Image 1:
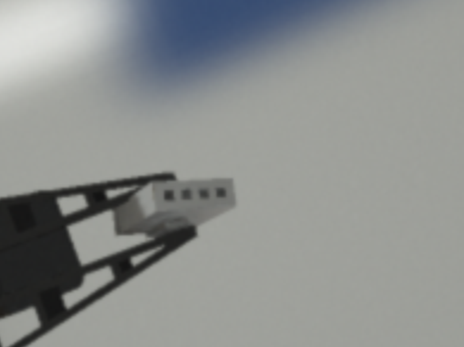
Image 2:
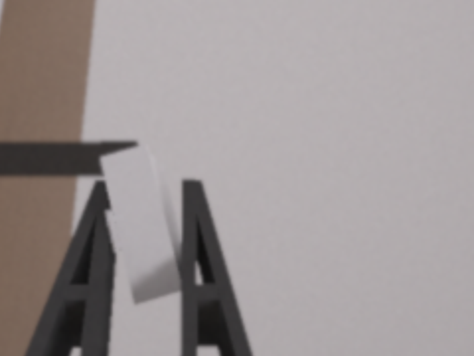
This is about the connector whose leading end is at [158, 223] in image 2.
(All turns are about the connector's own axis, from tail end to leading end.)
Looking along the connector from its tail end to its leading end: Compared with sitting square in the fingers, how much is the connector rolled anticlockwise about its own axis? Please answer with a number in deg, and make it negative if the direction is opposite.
16
